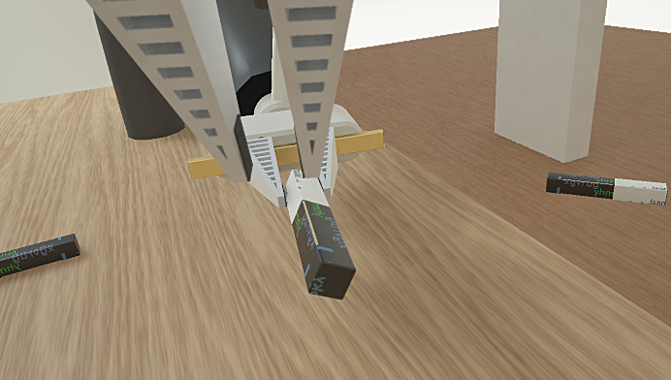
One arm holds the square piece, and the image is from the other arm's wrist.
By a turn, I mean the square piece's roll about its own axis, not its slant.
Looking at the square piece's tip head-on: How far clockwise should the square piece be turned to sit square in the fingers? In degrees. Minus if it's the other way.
-28
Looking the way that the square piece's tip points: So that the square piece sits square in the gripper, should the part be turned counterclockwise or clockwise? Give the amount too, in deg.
clockwise, 28°
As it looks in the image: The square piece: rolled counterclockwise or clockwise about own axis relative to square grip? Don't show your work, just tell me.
clockwise
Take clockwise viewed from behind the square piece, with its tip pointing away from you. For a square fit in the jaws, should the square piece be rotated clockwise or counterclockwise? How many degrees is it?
clockwise, 28°
